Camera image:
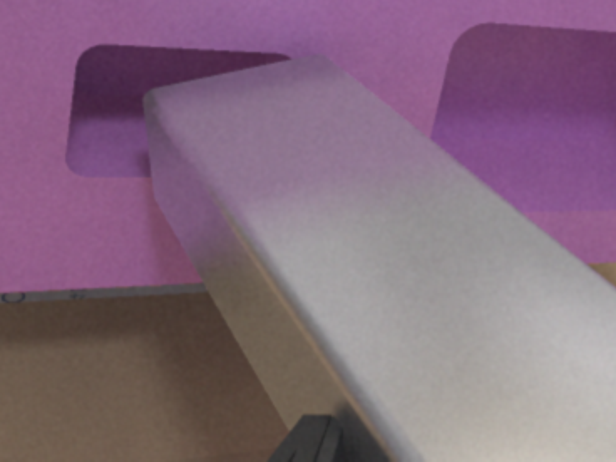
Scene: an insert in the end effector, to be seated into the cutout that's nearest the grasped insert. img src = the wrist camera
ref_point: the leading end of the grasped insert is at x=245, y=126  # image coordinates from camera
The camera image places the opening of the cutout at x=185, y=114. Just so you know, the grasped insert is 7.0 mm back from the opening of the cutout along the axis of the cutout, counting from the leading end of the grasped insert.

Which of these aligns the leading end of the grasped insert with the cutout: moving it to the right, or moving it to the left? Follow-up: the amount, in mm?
Left, 9.8 mm
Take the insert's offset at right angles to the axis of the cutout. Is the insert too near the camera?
No
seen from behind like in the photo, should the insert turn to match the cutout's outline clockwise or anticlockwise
clockwise
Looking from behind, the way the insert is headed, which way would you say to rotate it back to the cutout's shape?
Clockwise.
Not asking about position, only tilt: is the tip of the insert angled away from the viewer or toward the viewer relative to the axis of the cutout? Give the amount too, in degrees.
Away, 5°
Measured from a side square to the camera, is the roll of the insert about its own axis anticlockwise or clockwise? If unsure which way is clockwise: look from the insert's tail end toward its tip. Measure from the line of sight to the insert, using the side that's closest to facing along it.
Clockwise
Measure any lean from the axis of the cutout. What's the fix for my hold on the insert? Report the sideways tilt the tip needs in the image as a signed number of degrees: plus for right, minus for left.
12°
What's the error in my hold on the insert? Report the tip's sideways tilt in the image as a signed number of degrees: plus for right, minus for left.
-12°
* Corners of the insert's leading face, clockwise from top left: x=141, y=91, x=328, y=51, x=335, y=157, x=155, y=206
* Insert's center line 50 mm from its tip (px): x=354, y=251
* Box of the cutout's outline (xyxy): [62, 42, 301, 177]
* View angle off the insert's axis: 29°
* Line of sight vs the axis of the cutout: 29°
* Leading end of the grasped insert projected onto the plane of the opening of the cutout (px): x=240, y=108
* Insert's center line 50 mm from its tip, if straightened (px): x=285, y=301
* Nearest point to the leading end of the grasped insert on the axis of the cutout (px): x=187, y=133
